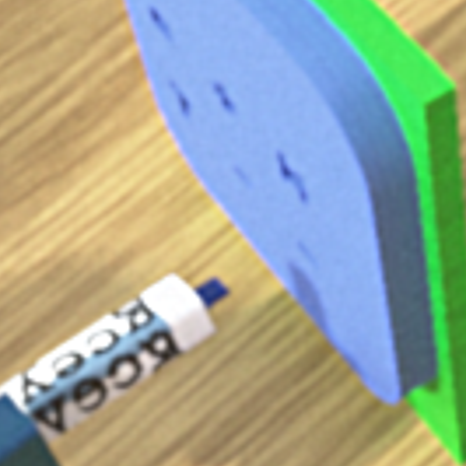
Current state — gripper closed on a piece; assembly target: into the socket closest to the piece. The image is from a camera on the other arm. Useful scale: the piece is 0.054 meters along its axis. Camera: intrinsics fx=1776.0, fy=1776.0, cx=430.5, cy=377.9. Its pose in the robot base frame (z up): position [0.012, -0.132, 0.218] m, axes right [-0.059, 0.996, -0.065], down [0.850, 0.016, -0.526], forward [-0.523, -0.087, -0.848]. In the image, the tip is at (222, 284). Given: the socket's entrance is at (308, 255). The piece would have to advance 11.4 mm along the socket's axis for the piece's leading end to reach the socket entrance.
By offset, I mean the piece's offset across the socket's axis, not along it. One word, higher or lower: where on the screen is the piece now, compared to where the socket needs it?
higher

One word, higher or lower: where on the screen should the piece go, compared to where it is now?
lower

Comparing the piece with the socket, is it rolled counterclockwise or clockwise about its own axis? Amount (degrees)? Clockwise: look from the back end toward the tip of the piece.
Hard to tell from this view: somewhere between 3.0 deg counterclockwise and 51.0 deg counterclockwise. I'd look again from closer, or from another side.

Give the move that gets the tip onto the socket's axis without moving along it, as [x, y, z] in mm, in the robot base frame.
[2.4, 1.9, 0.2]

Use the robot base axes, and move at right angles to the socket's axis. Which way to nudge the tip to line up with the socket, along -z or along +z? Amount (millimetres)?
0.2 mm +z

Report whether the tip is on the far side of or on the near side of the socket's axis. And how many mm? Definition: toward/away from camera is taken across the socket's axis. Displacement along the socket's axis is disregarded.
1.9 mm to the far side

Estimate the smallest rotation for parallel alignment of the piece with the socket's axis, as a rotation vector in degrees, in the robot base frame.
[0, 0, -4]

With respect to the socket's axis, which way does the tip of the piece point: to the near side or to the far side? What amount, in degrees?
1.9 deg to the far side

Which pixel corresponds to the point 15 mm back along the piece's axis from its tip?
(126, 348)

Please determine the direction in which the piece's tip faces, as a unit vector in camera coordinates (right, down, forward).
[0.78, -0.55, 0.28]

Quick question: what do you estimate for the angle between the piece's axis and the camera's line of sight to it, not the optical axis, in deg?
77.4

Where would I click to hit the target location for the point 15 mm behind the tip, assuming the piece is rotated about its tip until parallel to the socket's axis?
(122, 343)

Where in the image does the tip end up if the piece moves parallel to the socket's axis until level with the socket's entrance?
(296, 241)

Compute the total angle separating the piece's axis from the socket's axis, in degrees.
3.5
